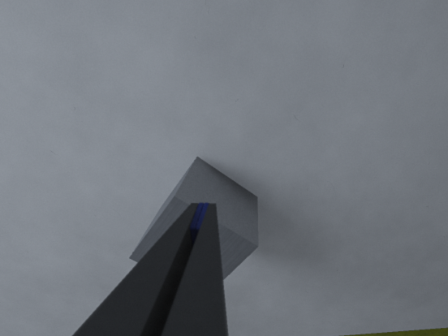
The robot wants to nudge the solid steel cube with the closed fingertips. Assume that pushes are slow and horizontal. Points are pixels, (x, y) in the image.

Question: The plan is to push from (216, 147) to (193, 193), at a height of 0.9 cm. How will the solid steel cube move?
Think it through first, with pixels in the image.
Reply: In the image, it goes mostly down.
The center of mass is at (201, 223). Projected to the push's height, it's at (206, 207).
The push's line passes left of the center of mass.
Pushing down, left of the center of mass, turns it counterclockwise.
Answer: It slides, and turns counterclockwise by about 40° (seen from above).
